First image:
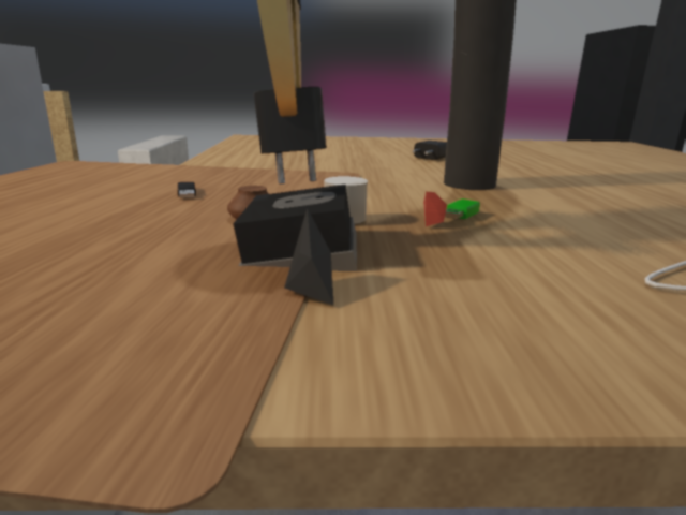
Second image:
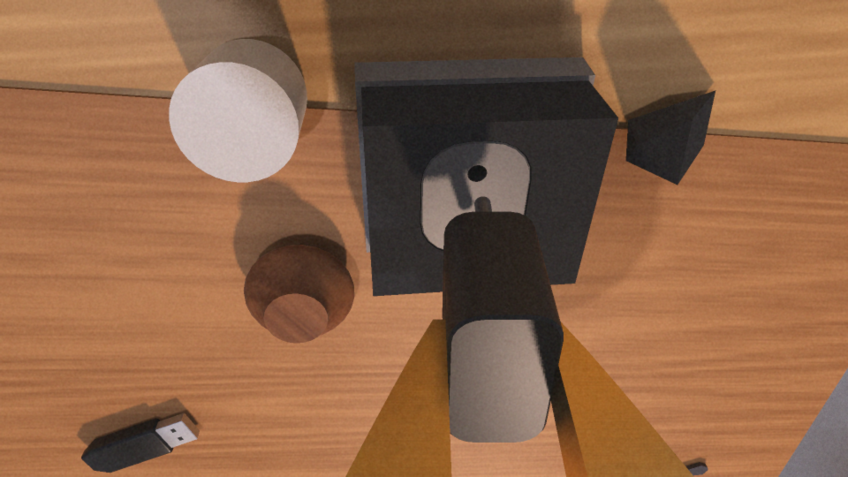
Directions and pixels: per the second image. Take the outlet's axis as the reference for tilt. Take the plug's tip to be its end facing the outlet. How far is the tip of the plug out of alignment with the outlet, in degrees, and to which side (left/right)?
5 degrees, right

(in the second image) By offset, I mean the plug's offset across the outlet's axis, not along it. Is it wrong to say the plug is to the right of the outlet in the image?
Yes

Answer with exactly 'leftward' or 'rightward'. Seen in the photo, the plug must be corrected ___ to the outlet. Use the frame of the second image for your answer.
rightward

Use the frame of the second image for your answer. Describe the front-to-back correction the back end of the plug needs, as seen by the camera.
Leaning away from the camera

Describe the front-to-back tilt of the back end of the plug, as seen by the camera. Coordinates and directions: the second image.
Leaning toward the camera

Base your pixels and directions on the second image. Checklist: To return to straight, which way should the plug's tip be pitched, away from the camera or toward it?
The tip should be pitched 5° toward the camera.

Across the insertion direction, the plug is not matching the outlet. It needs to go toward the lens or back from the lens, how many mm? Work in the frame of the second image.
Toward the lens, 2.3 mm.
